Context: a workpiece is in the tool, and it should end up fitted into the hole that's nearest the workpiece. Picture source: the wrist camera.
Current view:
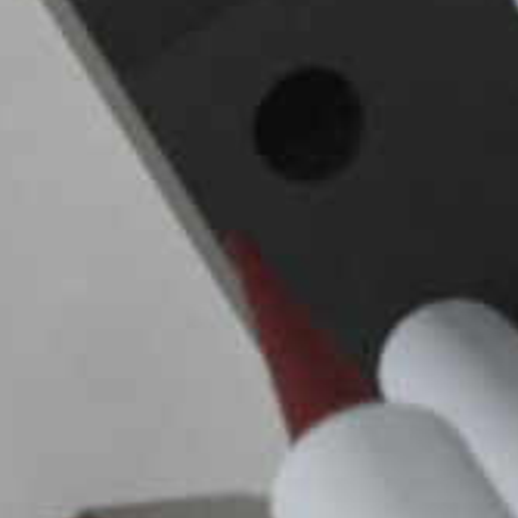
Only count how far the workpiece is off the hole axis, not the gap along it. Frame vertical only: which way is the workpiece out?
Toward the bottom
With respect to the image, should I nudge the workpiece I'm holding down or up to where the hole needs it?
up
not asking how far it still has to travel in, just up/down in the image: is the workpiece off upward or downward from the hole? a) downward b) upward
a
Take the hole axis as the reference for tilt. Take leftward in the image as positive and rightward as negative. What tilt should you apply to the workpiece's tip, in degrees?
-4°
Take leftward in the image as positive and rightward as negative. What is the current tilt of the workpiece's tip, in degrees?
4°
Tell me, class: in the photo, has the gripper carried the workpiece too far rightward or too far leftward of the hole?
It has carried it too far leftward.
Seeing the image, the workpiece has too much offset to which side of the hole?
The left
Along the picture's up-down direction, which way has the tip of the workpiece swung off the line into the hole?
Upward
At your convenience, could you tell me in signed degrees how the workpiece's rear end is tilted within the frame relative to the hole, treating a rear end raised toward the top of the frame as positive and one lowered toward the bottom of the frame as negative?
-11°
